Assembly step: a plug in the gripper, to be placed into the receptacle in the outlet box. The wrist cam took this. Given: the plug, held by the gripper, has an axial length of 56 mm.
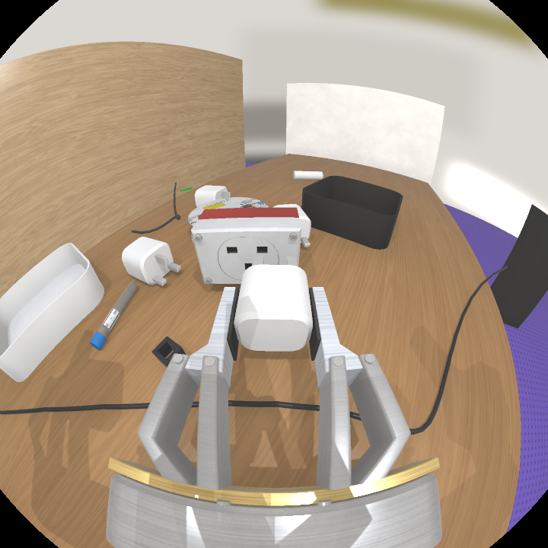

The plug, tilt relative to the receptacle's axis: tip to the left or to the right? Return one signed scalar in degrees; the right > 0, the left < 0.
1
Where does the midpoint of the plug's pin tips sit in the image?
[275, 269]
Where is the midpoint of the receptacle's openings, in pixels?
[247, 260]
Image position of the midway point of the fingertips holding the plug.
[273, 300]
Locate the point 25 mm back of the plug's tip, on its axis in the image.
[274, 294]
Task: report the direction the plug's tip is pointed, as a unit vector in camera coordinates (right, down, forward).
[0.02, -0.64, 0.77]
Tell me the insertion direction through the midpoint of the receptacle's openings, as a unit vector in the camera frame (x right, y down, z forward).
[0.00, -0.64, 0.77]
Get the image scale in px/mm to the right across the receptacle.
1.3
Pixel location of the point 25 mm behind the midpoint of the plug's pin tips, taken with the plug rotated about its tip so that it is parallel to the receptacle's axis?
[275, 294]
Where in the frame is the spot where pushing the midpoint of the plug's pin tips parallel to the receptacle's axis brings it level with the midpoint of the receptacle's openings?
[275, 260]
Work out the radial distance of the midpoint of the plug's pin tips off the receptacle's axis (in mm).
20.3
